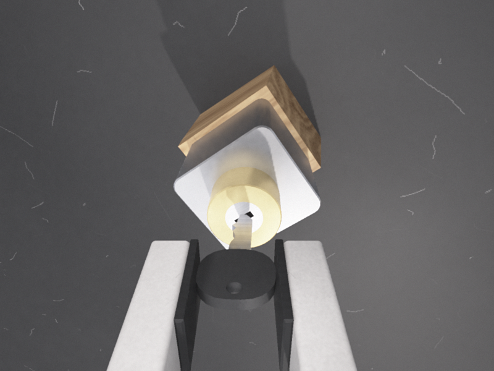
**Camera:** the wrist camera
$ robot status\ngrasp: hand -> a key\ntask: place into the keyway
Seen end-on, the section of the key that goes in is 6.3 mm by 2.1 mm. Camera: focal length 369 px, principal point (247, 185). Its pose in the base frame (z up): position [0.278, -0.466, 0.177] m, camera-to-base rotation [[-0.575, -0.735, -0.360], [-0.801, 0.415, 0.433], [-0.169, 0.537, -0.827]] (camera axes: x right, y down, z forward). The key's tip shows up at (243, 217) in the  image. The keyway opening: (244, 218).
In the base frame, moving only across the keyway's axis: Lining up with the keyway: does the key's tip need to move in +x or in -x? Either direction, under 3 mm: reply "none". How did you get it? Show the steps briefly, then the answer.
Move right ≈ 0.3 mm, along [-0.63, -0.77, -0.13]
Move away from the camera ≈ 0.5 mm, along [-0.78, 0.62, 0.11]
x: 0.3 × -0.63 + 0.5 × -0.78 = -0.6 mm
So: none
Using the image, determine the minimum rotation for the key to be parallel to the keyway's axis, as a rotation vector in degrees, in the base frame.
[0, -2, 0]
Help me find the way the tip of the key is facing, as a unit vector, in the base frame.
[-0.04, 0.18, -0.98]
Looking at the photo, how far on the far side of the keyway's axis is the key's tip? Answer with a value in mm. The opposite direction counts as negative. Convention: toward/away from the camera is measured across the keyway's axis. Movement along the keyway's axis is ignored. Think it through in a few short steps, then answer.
Tip at (243, 217), keyway at (244, 218)
Gap along the axis ≈ 0.2 mm
Pushed straight in, it lands at (243, 216)
Its miss has a component of 1.2 px toward the camera
Scale that way ≈ 2.6 px/mm
Offset = 1.2 / 2.6 = 0.5 mm
So: -0.5
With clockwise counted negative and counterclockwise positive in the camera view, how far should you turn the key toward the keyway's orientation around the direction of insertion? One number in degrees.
+35°
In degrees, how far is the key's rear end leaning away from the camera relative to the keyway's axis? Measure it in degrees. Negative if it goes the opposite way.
-2
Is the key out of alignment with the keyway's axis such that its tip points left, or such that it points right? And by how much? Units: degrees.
right, 1 degree
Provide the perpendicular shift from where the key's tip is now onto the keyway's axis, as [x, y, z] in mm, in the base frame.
[-0.5, 0.1, 0.0]
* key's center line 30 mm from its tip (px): (236, 277)
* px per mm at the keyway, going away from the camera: 2.6
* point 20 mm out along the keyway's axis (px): (241, 256)
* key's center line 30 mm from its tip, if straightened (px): (238, 280)
